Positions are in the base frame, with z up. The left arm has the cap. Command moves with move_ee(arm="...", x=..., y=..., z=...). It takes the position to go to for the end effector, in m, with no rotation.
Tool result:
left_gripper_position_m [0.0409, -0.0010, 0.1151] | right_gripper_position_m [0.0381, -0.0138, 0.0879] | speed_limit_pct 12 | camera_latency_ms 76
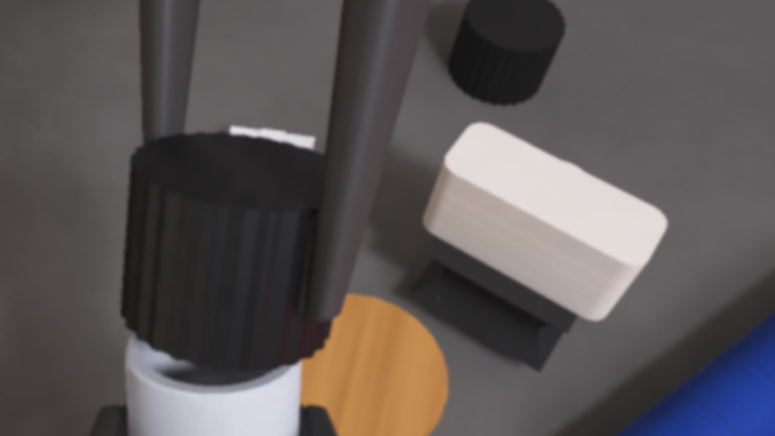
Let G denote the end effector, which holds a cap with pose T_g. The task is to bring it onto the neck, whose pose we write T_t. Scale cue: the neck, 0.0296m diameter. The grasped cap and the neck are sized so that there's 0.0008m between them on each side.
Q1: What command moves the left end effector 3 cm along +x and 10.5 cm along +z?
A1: move_ee(arm="left", x=0.0709, y=-0.0010, z=0.2201)
